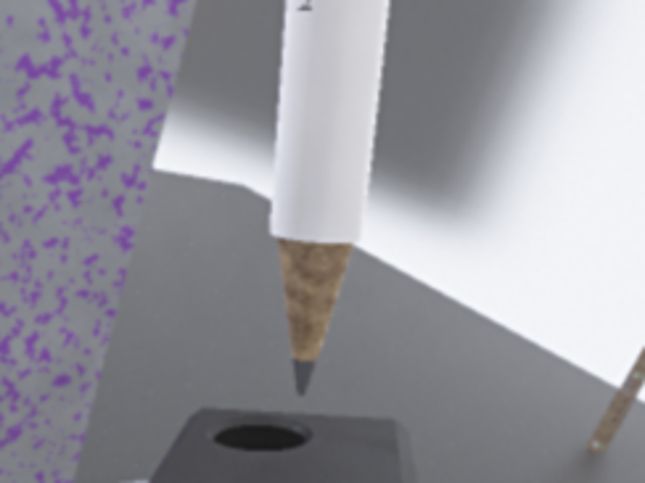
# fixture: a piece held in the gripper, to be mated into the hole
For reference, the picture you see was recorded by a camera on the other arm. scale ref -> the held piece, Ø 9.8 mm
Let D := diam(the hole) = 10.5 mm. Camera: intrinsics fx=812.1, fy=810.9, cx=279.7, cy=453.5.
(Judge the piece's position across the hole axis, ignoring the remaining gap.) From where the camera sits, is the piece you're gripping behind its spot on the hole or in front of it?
Behind

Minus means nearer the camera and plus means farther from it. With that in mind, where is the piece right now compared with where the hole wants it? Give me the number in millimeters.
+2.1 mm

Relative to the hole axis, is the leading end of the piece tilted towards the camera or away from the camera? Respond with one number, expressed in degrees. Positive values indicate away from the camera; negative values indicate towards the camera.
1

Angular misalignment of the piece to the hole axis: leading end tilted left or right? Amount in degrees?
Left, 3 degrees
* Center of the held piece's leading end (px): (301, 394)
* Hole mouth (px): (260, 432)
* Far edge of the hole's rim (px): (261, 418)
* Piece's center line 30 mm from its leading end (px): (327, 111)
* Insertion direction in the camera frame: [-0.03, 0.93, 0.36]
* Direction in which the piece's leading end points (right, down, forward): [-0.08, 0.93, 0.37]

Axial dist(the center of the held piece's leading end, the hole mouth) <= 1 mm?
No
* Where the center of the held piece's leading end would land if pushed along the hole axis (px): (299, 428)
